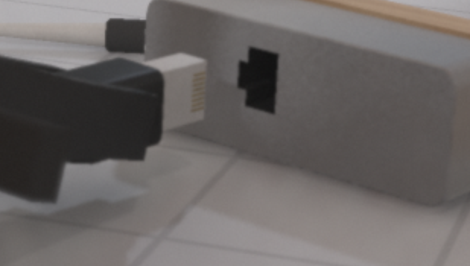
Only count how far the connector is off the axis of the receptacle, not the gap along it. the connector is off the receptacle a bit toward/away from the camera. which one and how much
away, 6.0 mm
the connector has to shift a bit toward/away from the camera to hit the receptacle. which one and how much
toward, 6.0 mm
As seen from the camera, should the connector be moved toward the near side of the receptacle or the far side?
near
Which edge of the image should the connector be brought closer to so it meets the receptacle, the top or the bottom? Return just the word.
bottom
